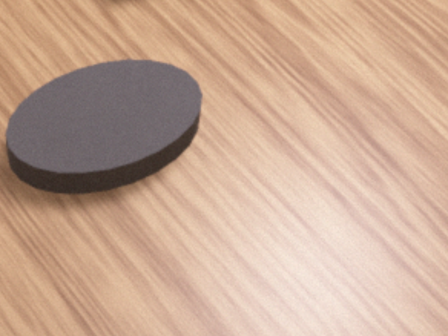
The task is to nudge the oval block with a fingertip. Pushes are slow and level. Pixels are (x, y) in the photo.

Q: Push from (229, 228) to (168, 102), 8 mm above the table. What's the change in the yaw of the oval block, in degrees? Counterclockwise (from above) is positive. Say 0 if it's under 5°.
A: 39
